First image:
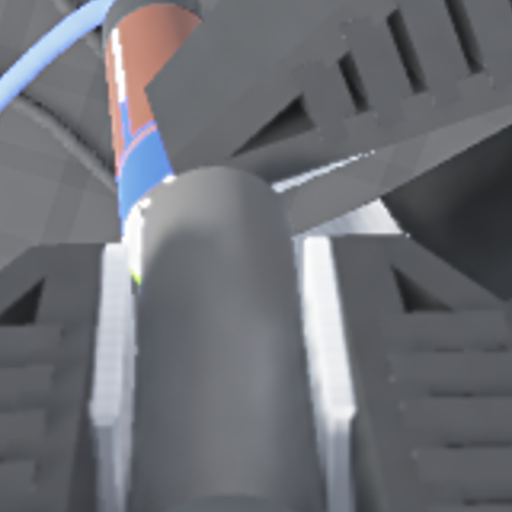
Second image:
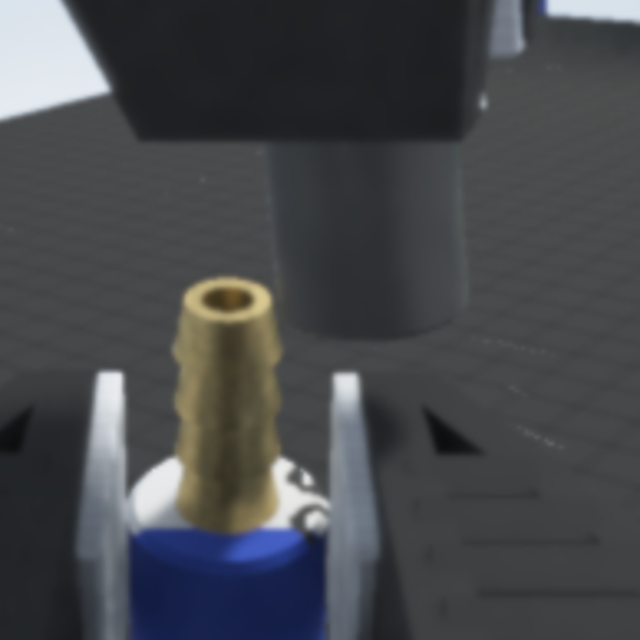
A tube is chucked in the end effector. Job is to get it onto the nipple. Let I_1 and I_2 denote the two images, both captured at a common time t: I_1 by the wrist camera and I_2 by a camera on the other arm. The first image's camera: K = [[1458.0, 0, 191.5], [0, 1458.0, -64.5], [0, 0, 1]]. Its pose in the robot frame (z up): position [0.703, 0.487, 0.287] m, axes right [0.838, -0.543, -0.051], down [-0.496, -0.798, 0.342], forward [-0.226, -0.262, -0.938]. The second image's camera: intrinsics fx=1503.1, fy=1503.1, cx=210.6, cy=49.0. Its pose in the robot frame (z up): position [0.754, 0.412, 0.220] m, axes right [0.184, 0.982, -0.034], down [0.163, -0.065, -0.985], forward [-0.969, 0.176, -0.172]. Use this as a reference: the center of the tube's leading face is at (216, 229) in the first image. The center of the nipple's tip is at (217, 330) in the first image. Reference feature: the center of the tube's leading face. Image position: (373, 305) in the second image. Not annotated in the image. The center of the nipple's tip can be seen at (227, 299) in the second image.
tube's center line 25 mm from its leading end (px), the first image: (224, 460)
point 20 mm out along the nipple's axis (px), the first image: (248, 483)
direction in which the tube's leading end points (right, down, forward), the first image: [-0.01, -0.39, 0.92]
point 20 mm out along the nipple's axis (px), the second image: (227, 3)
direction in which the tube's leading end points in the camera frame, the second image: [0.10, 0.97, 0.20]
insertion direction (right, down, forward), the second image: [0.00, 0.94, 0.33]
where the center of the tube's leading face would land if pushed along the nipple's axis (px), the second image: (372, 325)
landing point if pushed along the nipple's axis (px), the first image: (214, 221)

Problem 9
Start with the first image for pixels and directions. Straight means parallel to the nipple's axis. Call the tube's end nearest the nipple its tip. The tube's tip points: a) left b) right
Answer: b

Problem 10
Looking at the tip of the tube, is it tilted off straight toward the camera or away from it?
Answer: Toward

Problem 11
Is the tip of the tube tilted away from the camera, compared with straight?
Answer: No

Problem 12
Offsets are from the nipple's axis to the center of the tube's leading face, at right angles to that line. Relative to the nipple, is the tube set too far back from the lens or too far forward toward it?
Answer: Too far forward toward the lens, 9.5 mm.

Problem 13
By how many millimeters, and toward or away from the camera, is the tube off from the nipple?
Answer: 9.5 mm toward the camera.
